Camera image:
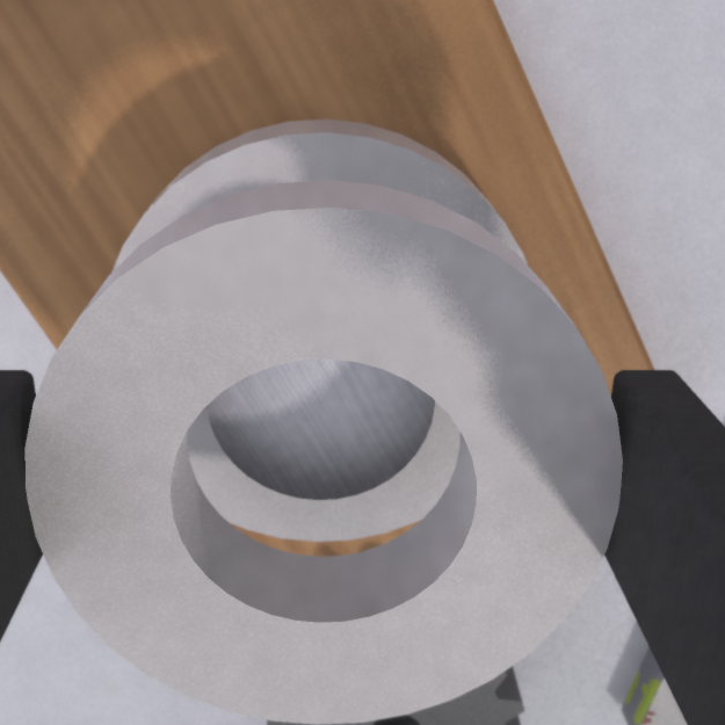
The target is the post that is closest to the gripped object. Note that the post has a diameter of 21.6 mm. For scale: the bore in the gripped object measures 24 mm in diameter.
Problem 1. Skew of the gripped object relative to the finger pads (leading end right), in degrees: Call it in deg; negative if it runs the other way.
0
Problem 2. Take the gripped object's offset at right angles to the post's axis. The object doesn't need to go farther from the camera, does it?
No, it doesn't.
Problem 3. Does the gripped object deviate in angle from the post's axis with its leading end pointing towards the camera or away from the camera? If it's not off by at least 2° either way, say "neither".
neither
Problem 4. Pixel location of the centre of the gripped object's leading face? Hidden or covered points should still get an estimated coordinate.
[323, 443]
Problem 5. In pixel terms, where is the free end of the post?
[320, 401]
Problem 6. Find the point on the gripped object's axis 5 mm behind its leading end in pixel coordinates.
[323, 472]
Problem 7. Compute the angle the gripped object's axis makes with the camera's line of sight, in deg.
29°
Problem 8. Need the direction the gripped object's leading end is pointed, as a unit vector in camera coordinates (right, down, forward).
[0.00, -0.39, 0.92]
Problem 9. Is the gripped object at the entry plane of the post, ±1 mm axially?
no
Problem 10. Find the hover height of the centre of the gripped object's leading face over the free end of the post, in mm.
6.4 mm
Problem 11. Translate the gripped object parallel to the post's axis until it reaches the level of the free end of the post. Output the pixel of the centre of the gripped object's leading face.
[323, 410]
